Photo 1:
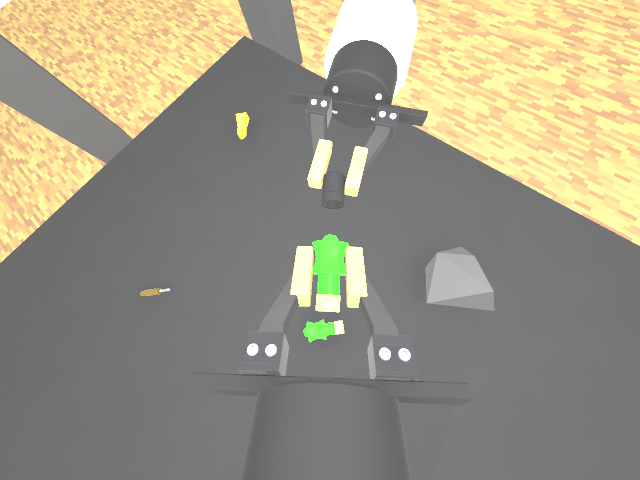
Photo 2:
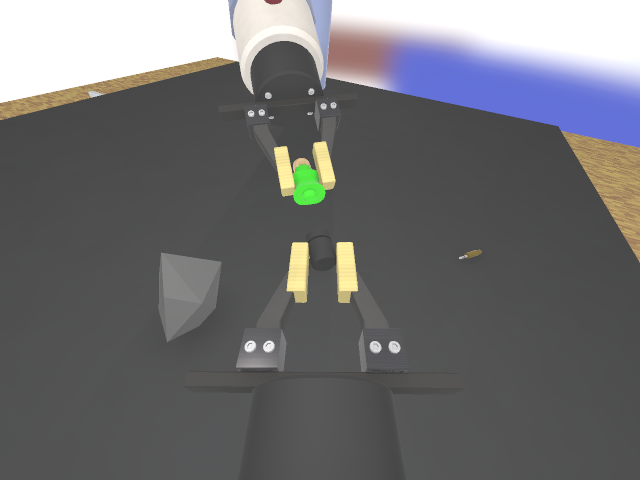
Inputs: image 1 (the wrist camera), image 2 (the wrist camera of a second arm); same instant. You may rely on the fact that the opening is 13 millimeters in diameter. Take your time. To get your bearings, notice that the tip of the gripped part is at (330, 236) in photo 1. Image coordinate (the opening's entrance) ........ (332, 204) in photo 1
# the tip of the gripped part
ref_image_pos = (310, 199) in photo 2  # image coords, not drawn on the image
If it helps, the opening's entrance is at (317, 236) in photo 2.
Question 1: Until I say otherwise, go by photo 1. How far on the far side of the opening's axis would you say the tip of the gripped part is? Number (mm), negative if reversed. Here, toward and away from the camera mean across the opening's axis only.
-11.7
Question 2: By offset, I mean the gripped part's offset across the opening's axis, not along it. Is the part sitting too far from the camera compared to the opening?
No
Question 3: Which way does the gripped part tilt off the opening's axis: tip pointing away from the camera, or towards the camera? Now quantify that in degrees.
0°
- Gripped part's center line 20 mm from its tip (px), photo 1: (329, 266)
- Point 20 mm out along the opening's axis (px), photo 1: (331, 231)
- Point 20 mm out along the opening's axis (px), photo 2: (312, 217)
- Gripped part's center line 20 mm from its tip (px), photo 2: (306, 183)
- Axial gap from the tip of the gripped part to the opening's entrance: 27.1 mm
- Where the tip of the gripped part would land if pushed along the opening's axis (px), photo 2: (317, 224)
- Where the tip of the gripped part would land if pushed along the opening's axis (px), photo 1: (332, 198)
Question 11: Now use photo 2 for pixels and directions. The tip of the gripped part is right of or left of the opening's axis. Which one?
Right
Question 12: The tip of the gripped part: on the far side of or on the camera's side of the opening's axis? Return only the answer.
Camera's side
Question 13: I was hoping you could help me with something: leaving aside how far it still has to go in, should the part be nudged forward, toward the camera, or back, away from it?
back
